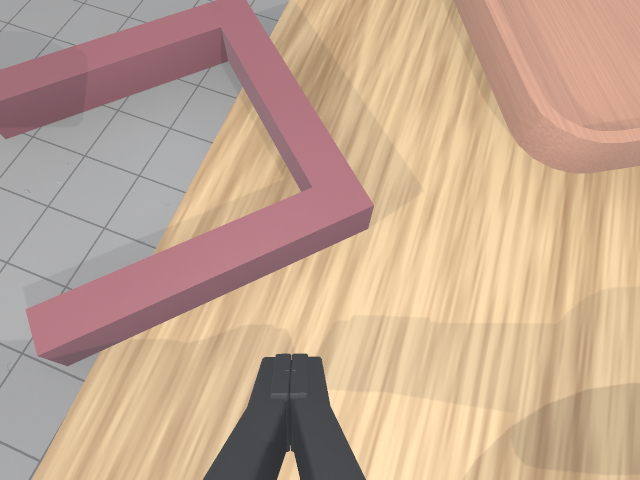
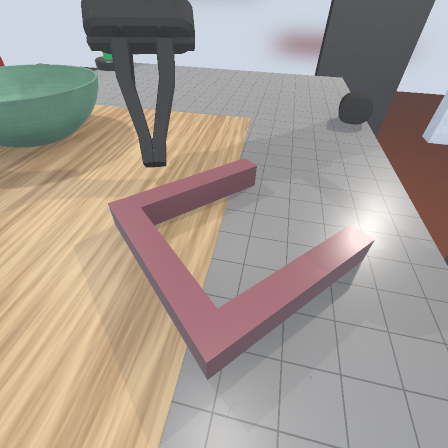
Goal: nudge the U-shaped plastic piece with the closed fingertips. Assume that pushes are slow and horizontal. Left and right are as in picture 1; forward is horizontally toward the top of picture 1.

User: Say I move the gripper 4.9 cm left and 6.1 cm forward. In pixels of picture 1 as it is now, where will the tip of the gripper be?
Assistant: [175, 224]

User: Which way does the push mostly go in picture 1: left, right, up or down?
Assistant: up

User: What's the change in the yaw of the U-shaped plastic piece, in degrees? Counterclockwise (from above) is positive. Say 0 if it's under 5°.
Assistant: -13
